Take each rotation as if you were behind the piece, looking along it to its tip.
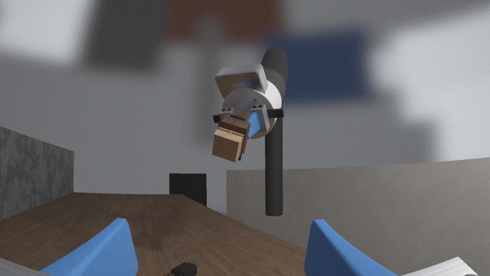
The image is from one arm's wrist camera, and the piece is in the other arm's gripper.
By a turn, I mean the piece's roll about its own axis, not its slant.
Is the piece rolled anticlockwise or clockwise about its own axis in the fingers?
anticlockwise
